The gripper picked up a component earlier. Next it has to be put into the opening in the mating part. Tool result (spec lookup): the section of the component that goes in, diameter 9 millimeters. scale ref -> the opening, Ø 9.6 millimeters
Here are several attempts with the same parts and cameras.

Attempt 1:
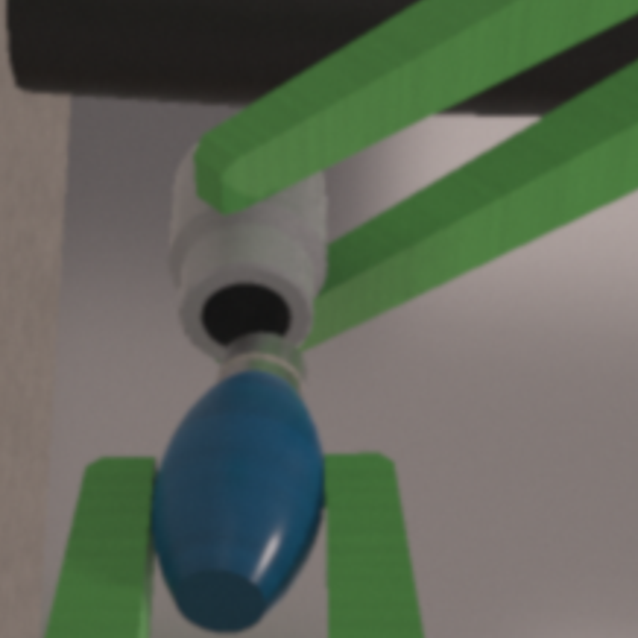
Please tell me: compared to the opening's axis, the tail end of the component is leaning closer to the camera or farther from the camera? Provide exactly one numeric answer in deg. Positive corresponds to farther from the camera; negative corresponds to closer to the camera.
-5
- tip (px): (264, 366)
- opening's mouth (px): (246, 317)

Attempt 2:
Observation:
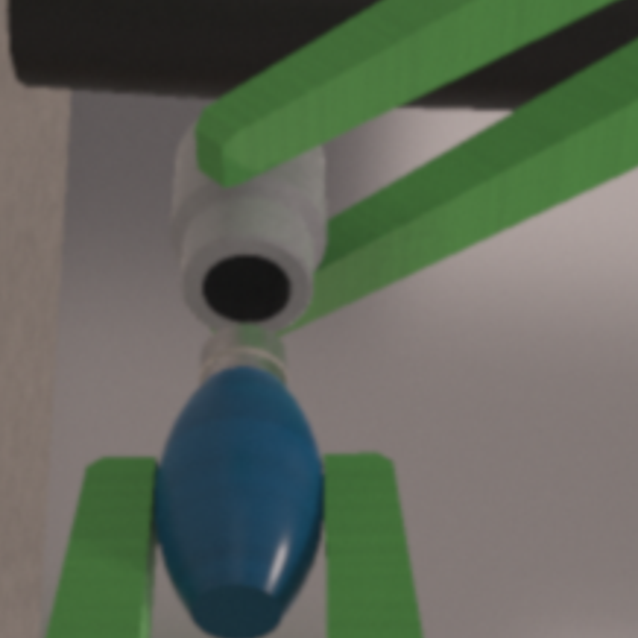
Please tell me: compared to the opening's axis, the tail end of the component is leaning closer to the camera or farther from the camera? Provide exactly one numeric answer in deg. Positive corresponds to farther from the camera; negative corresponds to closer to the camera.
0
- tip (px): (244, 355)
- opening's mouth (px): (246, 289)

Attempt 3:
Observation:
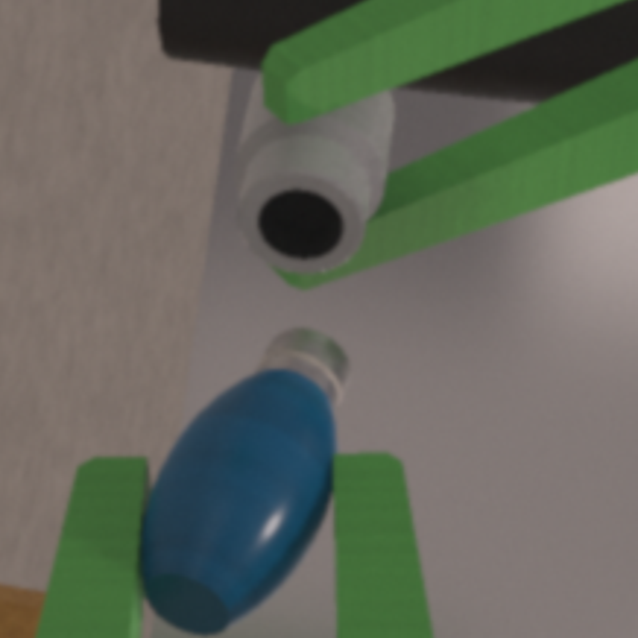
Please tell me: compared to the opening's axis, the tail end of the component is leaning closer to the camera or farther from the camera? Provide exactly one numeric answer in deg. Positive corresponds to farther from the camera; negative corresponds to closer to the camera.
2
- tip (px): (310, 361)
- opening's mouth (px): (300, 225)

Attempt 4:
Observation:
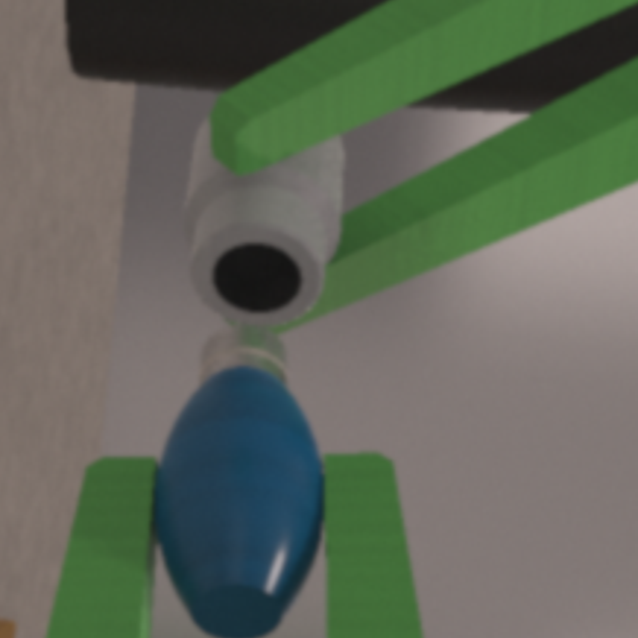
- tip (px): (244, 355)
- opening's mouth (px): (257, 278)

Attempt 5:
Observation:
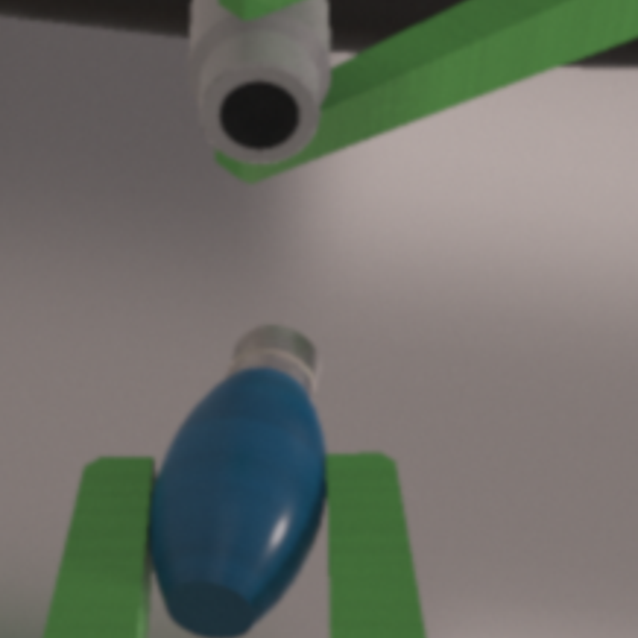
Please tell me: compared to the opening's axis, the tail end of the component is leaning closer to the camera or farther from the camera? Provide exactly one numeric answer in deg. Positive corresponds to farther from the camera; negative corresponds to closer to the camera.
-1
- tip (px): (278, 357)
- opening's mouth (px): (259, 116)

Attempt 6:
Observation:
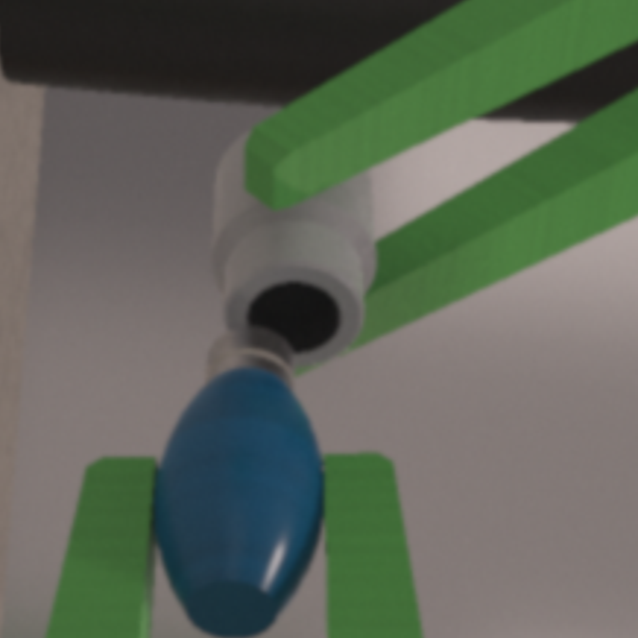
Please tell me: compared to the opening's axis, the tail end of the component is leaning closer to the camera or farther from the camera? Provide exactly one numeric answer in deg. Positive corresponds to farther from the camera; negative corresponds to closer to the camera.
-1
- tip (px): (251, 358)
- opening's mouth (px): (293, 318)

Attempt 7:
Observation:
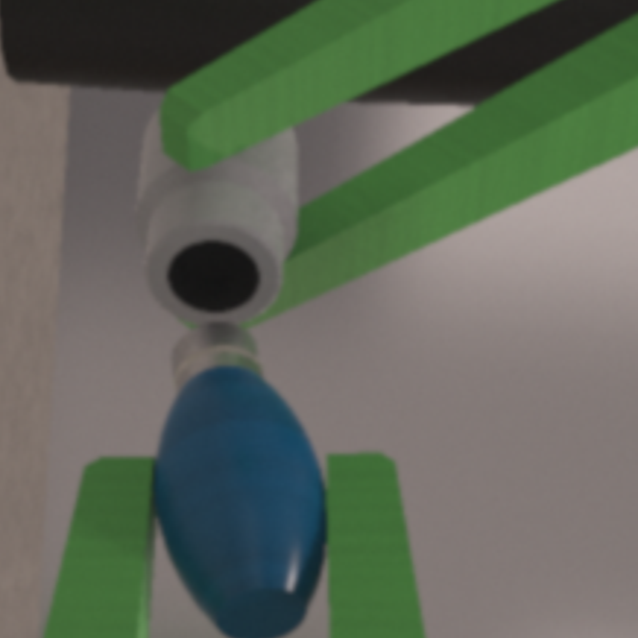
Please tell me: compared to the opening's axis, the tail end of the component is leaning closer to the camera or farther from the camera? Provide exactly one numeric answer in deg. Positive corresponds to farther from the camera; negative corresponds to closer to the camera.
1
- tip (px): (214, 353)
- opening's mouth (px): (213, 277)
